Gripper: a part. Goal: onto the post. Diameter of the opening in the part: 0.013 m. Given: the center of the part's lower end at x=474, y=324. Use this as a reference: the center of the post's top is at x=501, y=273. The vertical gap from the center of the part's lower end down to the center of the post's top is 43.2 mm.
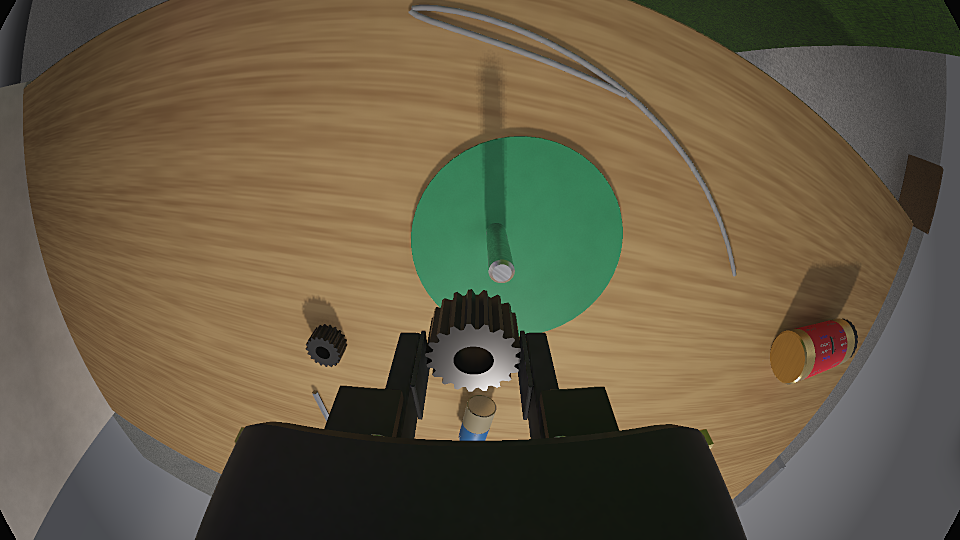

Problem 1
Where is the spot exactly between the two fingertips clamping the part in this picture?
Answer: x=473, y=348

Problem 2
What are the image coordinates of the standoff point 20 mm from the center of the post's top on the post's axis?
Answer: x=504, y=294

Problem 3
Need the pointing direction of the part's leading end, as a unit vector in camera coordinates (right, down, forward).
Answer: [0.00, -0.50, 0.87]

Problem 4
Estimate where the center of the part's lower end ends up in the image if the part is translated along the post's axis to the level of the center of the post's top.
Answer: x=475, y=272

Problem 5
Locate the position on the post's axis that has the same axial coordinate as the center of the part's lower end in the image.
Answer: x=509, y=325

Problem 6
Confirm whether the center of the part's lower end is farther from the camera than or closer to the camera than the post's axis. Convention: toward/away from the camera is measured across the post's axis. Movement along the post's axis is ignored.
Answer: Closer

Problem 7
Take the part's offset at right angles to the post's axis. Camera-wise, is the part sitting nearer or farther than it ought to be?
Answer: nearer

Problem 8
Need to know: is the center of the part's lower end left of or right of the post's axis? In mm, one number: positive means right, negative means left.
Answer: -12.6

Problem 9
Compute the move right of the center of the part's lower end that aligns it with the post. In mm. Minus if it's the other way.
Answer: +12.6

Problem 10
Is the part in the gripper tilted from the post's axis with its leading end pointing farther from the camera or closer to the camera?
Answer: Closer

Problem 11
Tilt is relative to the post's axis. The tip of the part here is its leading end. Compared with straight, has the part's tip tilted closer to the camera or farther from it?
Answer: Closer to the camera.
